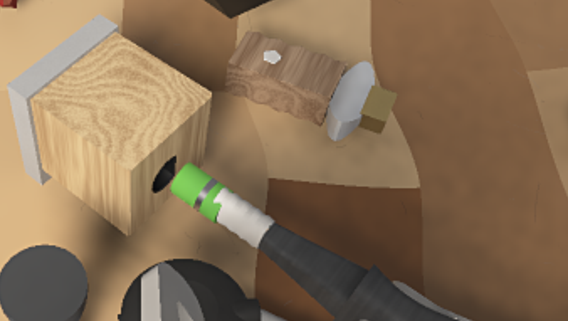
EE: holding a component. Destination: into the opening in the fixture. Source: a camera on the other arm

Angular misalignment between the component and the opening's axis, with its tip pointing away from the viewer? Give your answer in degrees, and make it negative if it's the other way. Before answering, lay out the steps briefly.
If it were straight, the component would be seen about 71° from end-on
It's seen about 75° from end-on
Its tail end leans 75 - 71 = 4° away from the viewer, so its tip points toward the viewer
=> -4

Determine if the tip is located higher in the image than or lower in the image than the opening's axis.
Higher

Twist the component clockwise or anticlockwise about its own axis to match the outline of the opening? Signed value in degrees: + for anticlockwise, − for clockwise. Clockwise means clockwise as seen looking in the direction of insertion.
-5

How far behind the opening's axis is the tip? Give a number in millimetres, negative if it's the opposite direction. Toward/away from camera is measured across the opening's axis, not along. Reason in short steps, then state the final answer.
Tip at (181, 176), opening at (166, 174)
Gap along the axis ≈ 6.7 mm
Pushed straight in, it lands at (166, 165)
Its miss has a component of 5.1 px toward the viewer
Scale that way ≈ 1.03 px/mm
Offset = 5.1 / 1.03 = 5.0 mm
=> -5.0
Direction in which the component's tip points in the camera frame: [-0.76, -0.55, 0.35]
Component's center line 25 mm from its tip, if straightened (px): (242, 219)
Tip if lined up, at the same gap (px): (181, 185)
